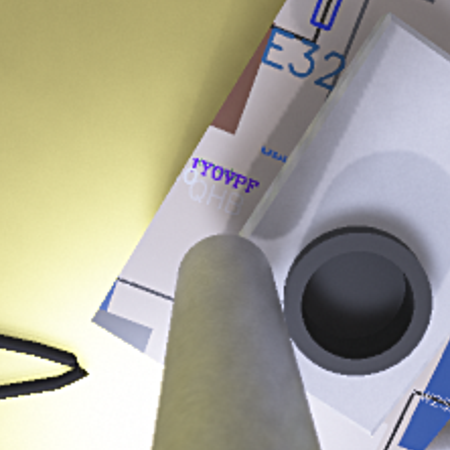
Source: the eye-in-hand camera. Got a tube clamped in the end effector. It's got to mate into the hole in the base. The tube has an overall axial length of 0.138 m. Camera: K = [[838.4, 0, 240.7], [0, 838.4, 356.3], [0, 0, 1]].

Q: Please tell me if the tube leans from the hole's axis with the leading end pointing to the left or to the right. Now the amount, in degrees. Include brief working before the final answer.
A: Leading end at (225, 281)
50 mm back along its center line: (228, 344)
If it were straight, that would be at (206, 341)
The difference has a component of 21.9 px to the right
At about 4.99 px/mm, that's 21.9 / 4.99 = 4.4 mm
Its back end leans asin(4.4 / 50) = 5° that way, so its leading end points to the left
Final answer: left, 5 degrees

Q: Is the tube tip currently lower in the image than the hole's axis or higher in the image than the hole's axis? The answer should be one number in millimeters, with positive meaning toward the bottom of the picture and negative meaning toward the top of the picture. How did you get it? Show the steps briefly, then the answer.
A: Leading end at (225, 281), hole at (357, 306)
Gap along the axis ≈ 1.2 mm
Pushed straight in, it lands at (225, 280)
Its miss has a component of 24.5 px toward the top of the picture
Scale that way ≈ 3.76 px/mm
Offset = 24.5 / 3.76 = 6.5 mm
Final answer: -6.5

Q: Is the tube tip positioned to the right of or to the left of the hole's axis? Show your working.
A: Leading end at (225, 281), hole at (357, 306)
Gap along the axis ≈ 1.2 mm
Pushed straight in, it lands at (225, 280)
Its miss has a component of 132.6 px to the left
Scale that way ≈ 3.89 px/mm
Offset = 132.6 / 3.89 = 34.1 mm
Final answer: left
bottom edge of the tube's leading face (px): (225, 326)
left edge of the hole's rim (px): (301, 305)
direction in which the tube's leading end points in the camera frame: [-0.03, -0.34, 0.94]
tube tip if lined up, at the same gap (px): (357, 307)
